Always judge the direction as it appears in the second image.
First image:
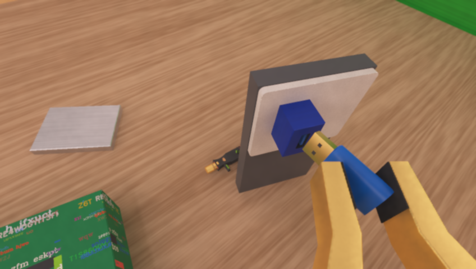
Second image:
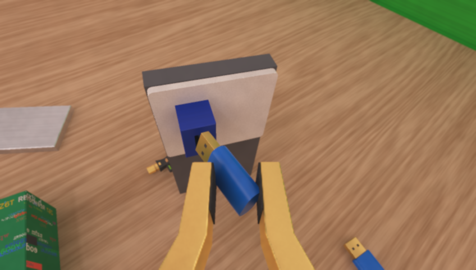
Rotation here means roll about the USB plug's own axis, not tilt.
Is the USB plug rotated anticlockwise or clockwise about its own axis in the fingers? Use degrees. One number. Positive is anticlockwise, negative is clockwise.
-25
